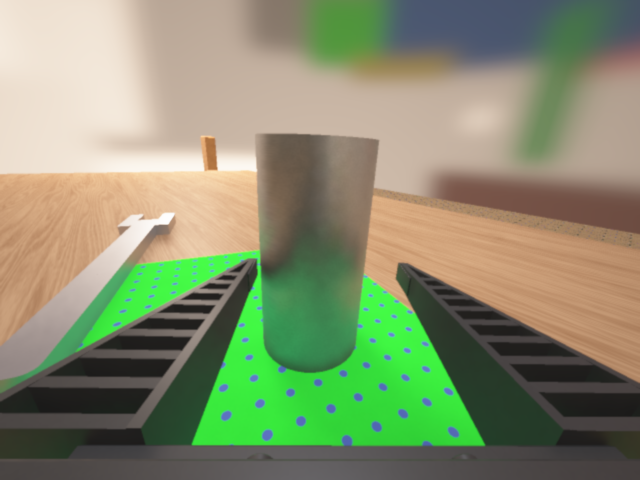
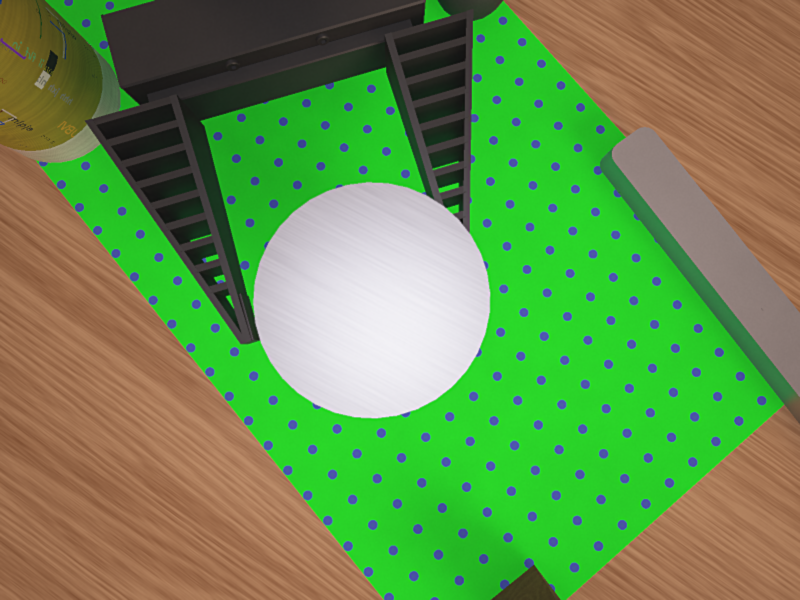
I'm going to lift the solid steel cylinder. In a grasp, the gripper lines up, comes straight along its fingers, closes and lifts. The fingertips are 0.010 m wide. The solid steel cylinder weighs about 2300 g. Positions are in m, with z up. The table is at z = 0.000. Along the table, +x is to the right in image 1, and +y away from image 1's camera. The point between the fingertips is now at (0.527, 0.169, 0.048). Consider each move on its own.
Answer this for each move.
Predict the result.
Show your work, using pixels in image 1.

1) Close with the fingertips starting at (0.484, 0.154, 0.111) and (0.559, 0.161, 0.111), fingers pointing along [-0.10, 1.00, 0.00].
Open fingertips: (228, 139) and (409, 148)
Their height above the table: 0.111 m
Way in: clear.
The fingers overlap it by 0.013 m from their tips.
They meet a corner or a slope.
That's too steep for friction to hold.
Answer: It slips out of the fingers as they lift.

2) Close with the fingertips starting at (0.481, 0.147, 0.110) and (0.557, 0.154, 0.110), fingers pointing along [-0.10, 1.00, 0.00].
Open fingertips: (215, 141) and (408, 150)
Their height above the table: 0.110 m
Way in: clear.
The fingers overlap it by 0.007 m from their tips.
They meet a corner or a slope.
That's too steep for friction to hold.
Answer: It slips out as the fingers close.
